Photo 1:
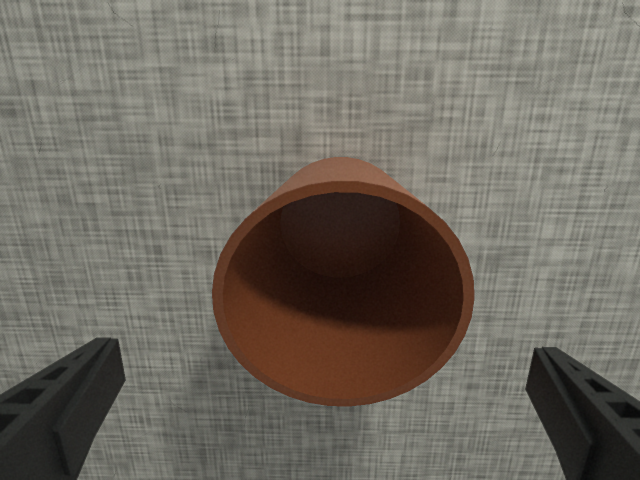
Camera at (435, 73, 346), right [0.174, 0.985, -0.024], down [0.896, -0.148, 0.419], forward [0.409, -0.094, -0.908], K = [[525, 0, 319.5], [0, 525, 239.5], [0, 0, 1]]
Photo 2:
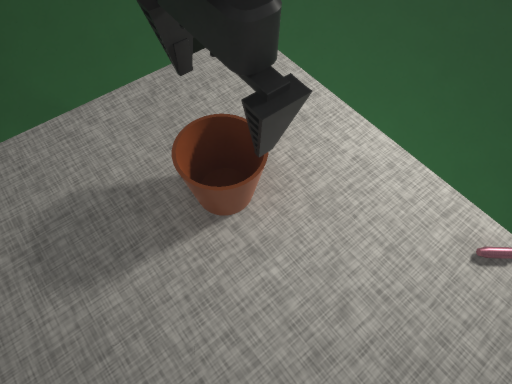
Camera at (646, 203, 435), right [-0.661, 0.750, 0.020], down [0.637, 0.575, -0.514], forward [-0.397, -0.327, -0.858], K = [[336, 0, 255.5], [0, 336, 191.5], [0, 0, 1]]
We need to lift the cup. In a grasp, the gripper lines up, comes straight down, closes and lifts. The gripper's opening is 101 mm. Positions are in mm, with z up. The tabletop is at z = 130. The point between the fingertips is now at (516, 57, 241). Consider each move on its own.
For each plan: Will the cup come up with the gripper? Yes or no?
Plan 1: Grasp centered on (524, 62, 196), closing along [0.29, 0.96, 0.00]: Yes
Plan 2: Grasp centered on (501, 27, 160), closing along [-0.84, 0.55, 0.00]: No
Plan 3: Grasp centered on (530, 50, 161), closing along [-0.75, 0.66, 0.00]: No
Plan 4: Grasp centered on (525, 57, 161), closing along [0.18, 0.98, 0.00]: Yes
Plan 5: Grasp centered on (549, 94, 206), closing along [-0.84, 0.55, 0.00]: No
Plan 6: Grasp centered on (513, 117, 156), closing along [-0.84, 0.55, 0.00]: No
